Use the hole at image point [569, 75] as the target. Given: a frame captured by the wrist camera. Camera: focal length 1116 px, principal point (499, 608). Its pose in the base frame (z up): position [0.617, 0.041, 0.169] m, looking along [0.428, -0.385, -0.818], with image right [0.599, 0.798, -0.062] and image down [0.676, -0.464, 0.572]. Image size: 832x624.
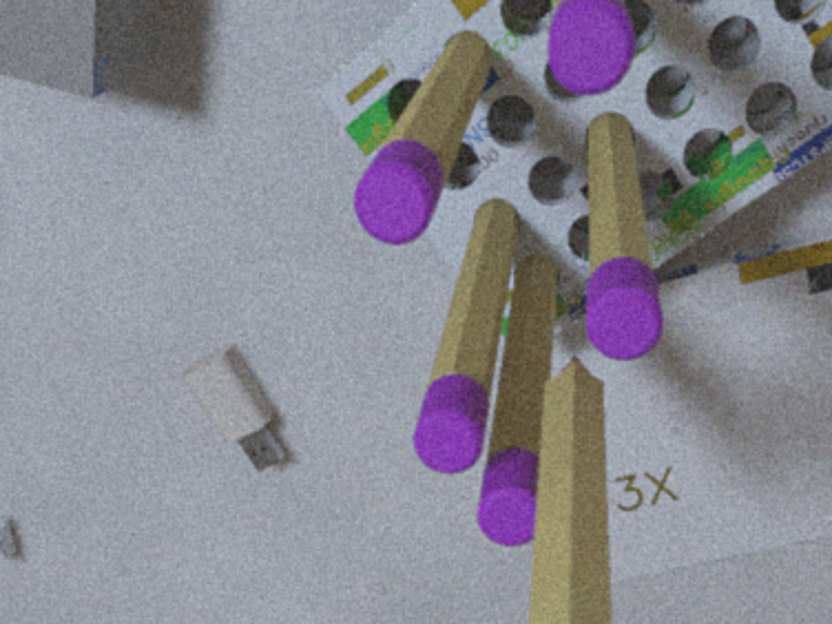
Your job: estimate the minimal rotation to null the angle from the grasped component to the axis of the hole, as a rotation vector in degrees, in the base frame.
[0, 0, 0]
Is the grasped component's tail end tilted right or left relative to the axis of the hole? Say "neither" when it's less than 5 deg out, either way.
neither
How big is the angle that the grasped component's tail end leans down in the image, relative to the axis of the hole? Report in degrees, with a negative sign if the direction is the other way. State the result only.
0
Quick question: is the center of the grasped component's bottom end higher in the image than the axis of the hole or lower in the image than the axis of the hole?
lower
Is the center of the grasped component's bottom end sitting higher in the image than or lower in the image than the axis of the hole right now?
lower
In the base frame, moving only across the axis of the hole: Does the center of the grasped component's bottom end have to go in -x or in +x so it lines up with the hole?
-x
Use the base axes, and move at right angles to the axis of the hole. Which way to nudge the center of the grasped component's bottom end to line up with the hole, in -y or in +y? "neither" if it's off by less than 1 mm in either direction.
+y
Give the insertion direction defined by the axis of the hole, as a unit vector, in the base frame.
[0.00, 0.00, -1.00]
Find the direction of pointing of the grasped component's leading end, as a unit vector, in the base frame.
[0.00, 0.00, -1.00]
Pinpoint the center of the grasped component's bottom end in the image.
(575, 360)
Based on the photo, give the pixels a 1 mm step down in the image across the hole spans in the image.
5.2
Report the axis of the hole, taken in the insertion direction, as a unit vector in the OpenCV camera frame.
[0.06, -0.57, 0.82]
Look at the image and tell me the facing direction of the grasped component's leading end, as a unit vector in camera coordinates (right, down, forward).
[0.06, -0.57, 0.82]
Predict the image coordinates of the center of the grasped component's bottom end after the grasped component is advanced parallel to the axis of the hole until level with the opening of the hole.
(577, 218)
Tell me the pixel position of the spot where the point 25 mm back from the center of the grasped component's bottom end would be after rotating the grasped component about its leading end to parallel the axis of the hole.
(574, 426)
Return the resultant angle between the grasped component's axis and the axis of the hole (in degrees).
0 deg
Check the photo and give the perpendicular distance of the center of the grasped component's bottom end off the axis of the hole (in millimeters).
29.5 mm
